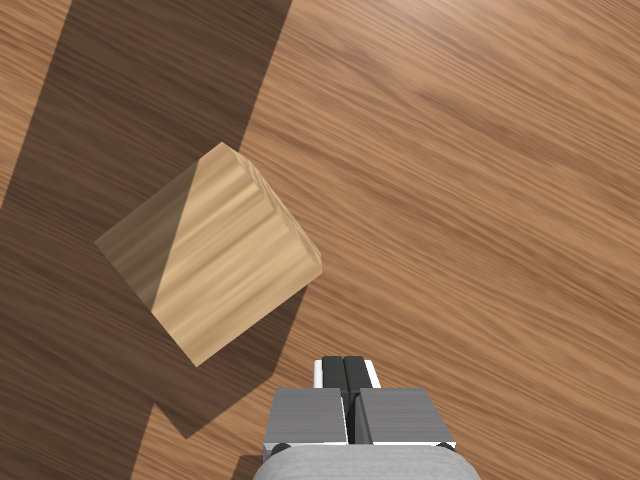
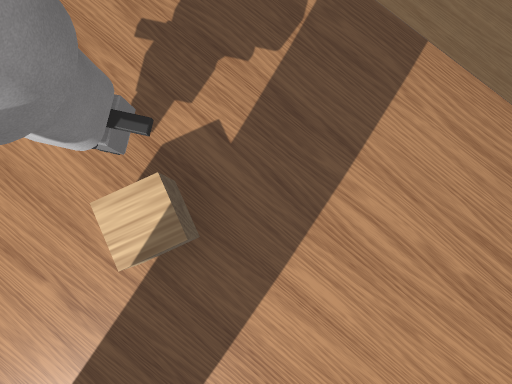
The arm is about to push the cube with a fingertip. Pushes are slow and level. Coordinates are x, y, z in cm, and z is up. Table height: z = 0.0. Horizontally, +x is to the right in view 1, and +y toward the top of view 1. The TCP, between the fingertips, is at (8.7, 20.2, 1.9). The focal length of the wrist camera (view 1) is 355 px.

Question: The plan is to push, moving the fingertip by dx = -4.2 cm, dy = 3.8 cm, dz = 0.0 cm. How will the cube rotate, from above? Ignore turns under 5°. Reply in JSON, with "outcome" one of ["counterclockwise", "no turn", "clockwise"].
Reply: {"outcome": "clockwise"}

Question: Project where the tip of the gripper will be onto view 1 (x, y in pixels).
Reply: (230, 291)

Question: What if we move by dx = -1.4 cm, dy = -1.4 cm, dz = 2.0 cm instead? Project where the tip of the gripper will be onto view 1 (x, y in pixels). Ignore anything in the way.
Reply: (302, 461)

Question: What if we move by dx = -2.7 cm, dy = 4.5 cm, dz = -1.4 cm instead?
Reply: (273, 264)

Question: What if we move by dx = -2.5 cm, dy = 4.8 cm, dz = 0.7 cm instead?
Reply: (273, 267)

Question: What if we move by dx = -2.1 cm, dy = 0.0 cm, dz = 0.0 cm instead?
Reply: (286, 388)

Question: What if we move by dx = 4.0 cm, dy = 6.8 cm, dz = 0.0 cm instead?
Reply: (452, 208)

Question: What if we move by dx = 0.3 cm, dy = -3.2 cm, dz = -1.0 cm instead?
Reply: (347, 450)
